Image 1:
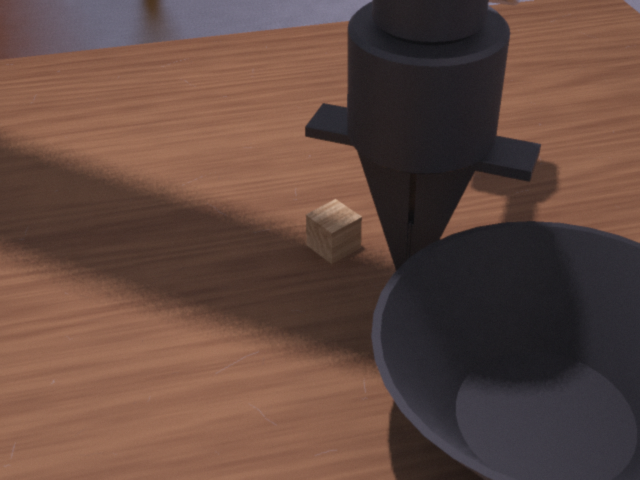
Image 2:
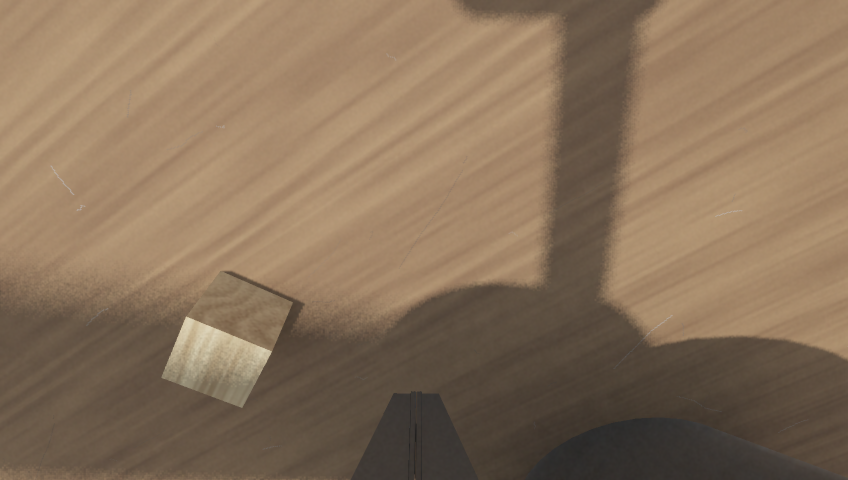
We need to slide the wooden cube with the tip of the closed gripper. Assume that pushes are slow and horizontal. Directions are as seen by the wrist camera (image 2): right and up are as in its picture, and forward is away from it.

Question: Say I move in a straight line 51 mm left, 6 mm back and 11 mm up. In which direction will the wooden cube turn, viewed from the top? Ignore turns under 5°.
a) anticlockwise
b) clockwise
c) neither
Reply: b

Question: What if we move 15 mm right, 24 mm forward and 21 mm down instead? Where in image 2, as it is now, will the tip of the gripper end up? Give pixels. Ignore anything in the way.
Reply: [462, 446]

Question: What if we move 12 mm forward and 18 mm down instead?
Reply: [417, 454]
